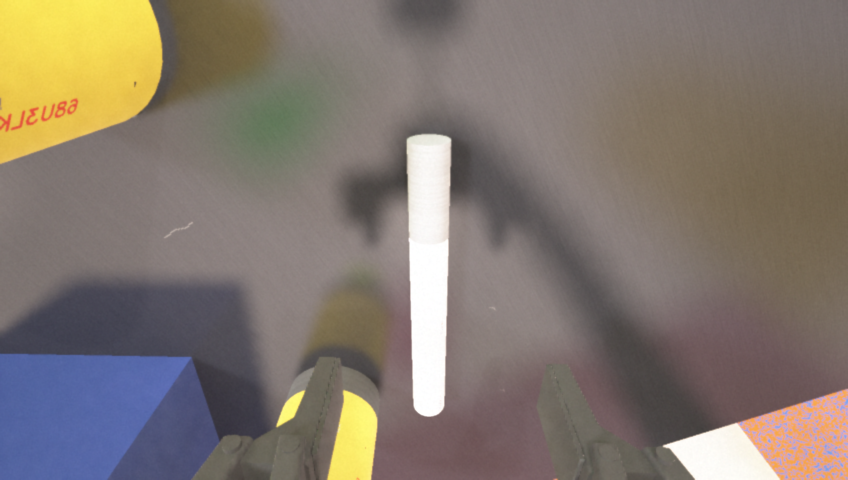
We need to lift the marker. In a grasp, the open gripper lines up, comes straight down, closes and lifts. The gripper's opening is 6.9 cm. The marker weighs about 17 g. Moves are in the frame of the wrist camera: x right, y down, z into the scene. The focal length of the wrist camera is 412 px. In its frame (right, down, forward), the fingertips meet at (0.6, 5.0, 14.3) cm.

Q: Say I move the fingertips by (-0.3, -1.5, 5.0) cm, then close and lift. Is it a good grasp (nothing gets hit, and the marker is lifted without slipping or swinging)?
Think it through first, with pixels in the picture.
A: Open fingertips: (356, 311) and (503, 315)
Their height above the table: 0.6 cm
Way in: clear.
The fingers overlap it by 1.0 cm from their tips.
Width at the pads: 1.6 cm
Once gripped, the pads press on it head-on.
Weight: about 17 g
Center of mass: (428, 294), 1.3 cm horizontally from the middle of where it's gripped
The pads can hold that.
Answer: Yes.
